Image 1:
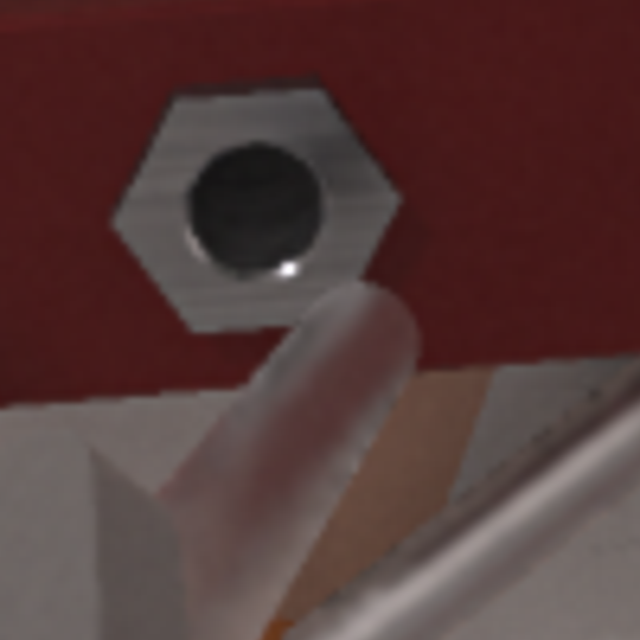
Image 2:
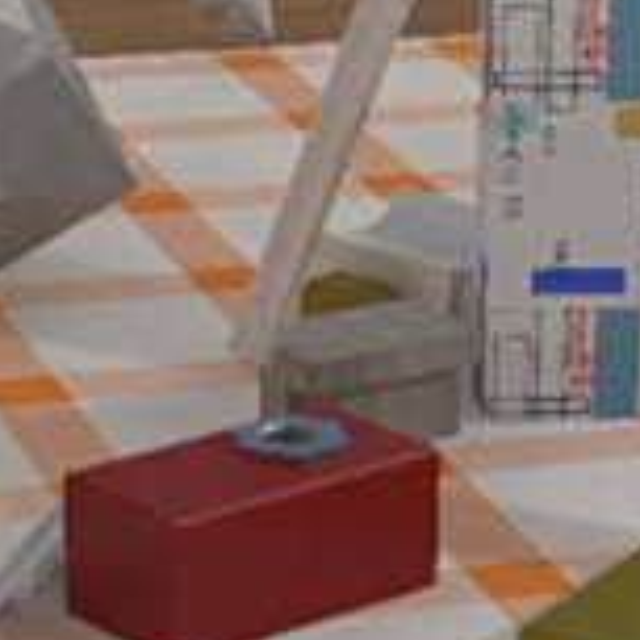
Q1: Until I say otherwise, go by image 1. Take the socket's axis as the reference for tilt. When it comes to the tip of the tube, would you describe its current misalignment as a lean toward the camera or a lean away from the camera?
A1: Away

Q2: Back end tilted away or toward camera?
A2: toward

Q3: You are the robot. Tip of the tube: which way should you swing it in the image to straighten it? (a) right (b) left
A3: b

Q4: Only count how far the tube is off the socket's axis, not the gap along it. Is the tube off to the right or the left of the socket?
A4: It's off to the right.

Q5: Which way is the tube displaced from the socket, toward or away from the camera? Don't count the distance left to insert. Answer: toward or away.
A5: away

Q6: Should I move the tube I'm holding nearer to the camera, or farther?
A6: I should move it nearer.

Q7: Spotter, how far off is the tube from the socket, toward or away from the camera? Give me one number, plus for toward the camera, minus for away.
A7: -3.8 mm
